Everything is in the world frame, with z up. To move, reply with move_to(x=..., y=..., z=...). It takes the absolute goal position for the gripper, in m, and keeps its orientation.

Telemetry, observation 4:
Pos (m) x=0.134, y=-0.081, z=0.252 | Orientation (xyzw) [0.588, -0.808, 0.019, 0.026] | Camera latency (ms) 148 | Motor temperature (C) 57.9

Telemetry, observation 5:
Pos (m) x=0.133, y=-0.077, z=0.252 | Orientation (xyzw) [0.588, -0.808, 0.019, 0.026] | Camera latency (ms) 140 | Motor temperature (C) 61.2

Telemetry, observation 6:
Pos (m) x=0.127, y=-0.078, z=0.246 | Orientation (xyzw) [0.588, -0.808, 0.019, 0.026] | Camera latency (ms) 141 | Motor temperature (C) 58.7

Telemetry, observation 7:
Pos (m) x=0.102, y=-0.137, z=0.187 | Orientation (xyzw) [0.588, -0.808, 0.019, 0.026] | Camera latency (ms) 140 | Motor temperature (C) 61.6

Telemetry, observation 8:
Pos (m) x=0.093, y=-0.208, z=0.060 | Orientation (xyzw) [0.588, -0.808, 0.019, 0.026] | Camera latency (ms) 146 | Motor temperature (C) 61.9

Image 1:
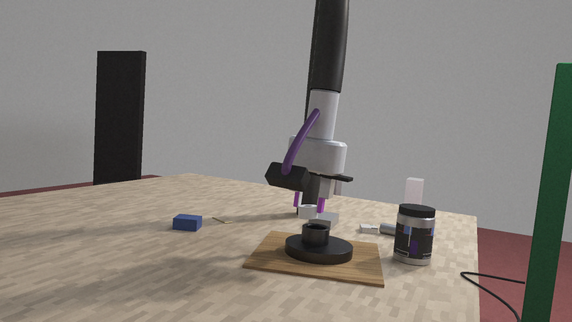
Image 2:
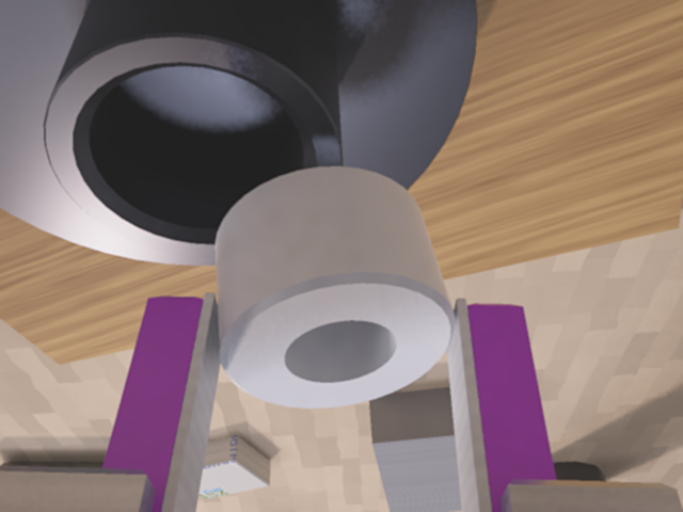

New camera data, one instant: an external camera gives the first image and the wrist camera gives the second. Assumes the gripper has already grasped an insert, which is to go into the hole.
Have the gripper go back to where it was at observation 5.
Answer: move_to(x=0.133, y=-0.077, z=0.252)
